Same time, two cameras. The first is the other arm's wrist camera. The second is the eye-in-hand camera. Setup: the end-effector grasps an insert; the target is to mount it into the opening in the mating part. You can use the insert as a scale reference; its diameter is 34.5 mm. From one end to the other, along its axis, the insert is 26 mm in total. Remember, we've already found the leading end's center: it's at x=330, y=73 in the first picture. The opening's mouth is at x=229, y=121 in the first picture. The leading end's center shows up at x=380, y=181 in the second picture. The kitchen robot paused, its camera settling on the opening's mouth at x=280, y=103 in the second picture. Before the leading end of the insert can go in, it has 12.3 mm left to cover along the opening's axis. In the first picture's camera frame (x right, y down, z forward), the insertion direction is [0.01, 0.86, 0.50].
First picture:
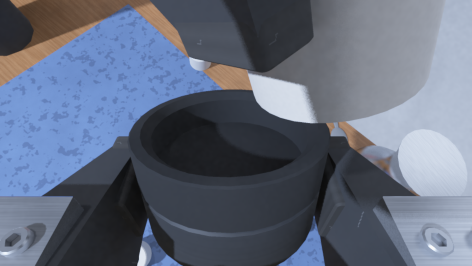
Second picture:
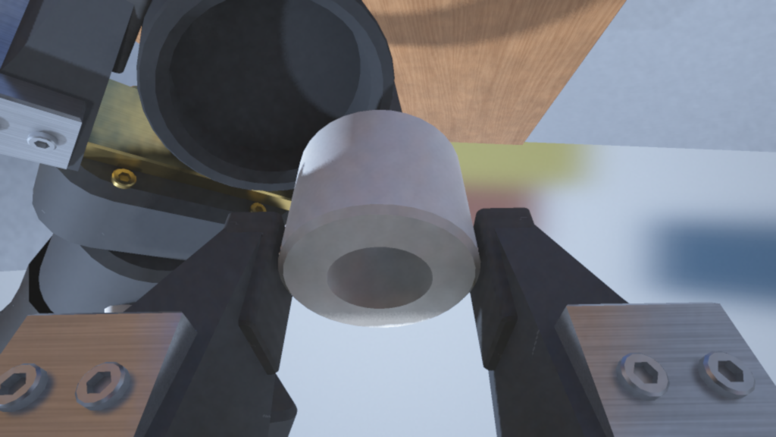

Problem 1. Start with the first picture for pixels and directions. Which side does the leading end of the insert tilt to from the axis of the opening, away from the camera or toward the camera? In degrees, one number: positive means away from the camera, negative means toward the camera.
+12
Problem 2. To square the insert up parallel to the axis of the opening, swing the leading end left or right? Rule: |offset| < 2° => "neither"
left
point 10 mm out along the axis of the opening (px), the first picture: x=228, y=82
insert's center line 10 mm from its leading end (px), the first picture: x=327, y=26
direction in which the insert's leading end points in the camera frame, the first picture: [0.29, 0.74, 0.60]
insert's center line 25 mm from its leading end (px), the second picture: x=379, y=275
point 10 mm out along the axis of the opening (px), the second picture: x=289, y=133
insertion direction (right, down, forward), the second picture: [-0.33, -0.73, 0.60]
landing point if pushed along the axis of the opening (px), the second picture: x=364, y=146
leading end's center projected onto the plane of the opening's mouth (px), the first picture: x=320, y=122
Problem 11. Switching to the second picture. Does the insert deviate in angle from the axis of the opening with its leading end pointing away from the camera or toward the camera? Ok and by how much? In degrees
away, 7°
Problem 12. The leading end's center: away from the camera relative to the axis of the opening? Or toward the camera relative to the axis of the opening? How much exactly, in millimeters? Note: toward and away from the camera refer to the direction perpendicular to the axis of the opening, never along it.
away, 17.9 mm
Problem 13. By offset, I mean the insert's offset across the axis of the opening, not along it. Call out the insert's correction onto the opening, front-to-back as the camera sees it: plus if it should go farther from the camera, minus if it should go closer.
-17.9 mm
